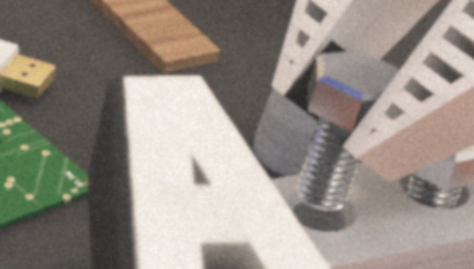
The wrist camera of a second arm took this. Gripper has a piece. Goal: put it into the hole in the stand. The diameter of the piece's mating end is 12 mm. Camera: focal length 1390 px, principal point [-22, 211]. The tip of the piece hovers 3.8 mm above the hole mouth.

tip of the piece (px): [320, 196]
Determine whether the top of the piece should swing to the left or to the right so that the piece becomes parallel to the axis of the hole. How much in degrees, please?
left, 3 deg
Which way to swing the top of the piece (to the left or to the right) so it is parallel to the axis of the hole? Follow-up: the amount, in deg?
left, 3 deg
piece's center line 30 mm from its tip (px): [356, 86]
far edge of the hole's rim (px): [324, 194]
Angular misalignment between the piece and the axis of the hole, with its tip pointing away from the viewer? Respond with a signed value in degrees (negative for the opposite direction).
-3
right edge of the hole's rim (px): [347, 216]
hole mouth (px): [320, 209]
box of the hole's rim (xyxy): [293, 193, 347, 226]
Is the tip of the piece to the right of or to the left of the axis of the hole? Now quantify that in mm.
left, 0.7 mm
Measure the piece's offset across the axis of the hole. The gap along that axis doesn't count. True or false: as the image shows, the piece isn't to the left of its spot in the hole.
False
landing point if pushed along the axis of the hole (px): [317, 209]
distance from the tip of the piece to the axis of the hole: 0.8 mm
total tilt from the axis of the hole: 4 deg
